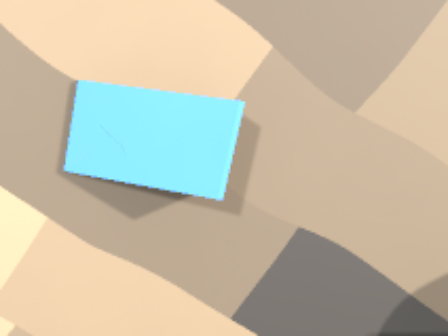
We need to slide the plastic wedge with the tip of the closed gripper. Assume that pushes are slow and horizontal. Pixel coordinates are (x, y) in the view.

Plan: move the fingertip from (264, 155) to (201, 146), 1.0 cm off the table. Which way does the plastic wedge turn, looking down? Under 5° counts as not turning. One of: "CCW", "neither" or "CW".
neither
